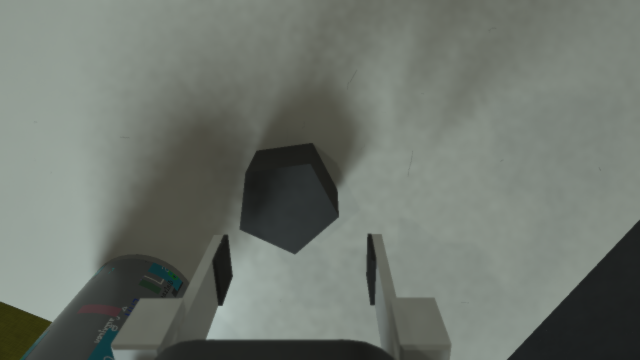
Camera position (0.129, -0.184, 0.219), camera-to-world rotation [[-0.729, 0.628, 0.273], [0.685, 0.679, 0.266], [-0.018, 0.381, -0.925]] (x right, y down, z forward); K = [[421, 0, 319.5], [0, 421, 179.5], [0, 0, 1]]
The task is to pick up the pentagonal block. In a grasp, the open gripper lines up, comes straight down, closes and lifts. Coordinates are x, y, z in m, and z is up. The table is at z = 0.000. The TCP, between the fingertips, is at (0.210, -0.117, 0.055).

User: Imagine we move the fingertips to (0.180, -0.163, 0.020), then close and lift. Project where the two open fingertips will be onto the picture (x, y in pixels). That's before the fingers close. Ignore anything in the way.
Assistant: (216, 119) and (344, 118)

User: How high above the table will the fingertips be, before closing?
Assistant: 0.020 m

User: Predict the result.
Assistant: The fingers miss it, and close on air.

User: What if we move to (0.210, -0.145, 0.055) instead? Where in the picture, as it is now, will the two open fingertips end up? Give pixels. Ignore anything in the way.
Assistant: (182, 214) and (323, 213)

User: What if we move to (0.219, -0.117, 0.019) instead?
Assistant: (233, 229) and (347, 228)

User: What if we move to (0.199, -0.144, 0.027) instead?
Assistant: (216, 177) and (341, 176)

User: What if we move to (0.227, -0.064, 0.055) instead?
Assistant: (285, 341) and (409, 341)

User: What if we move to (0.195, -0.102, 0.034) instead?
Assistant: (280, 234) and (404, 234)

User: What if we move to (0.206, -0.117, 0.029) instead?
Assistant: (247, 223) and (368, 222)
